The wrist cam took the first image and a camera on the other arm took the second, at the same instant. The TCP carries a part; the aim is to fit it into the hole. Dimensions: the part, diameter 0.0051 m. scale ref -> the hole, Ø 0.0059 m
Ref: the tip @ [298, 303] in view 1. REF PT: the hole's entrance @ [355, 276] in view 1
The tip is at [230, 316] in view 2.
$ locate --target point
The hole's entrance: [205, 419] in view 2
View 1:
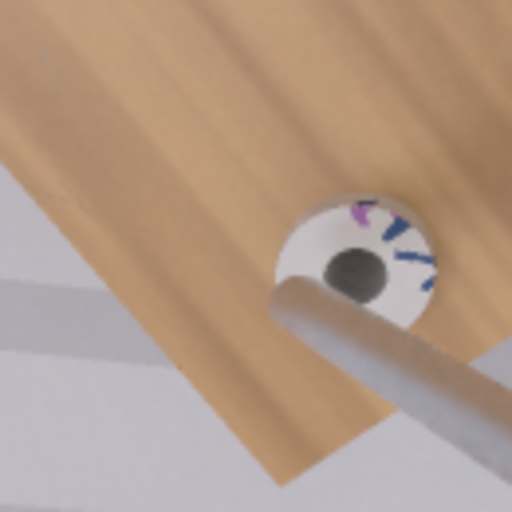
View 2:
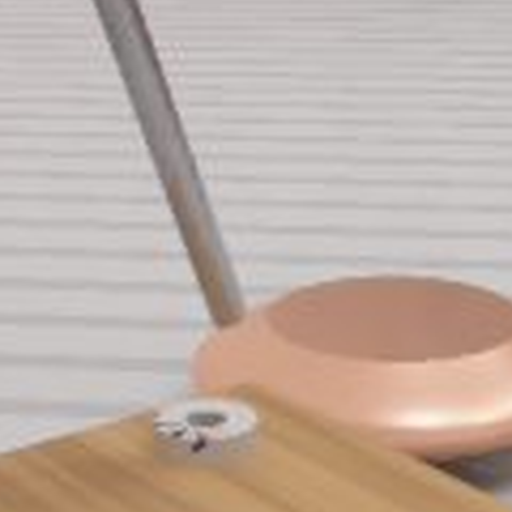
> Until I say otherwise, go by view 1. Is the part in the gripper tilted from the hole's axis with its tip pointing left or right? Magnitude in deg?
13.2° left

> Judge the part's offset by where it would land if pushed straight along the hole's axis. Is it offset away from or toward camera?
Toward

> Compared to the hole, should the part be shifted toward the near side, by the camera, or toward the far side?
Toward the far side, 3 mm.

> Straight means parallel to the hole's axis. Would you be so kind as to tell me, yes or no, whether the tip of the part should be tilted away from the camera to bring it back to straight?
No

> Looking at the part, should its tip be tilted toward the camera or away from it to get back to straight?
toward

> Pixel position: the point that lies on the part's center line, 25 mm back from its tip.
[363, 344]

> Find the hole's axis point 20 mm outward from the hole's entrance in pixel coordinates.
[340, 358]

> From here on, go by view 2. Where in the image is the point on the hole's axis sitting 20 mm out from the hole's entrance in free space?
[202, 281]

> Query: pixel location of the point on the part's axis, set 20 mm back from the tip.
[184, 190]

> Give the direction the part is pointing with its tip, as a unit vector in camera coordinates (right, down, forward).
[0.28, 0.82, 0.50]

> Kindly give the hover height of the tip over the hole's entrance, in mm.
16

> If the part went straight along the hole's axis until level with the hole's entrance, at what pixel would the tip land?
[232, 429]

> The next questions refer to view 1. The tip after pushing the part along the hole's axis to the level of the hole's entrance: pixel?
[314, 240]

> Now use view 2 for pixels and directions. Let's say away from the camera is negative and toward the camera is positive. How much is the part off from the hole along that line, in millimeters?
+4 mm
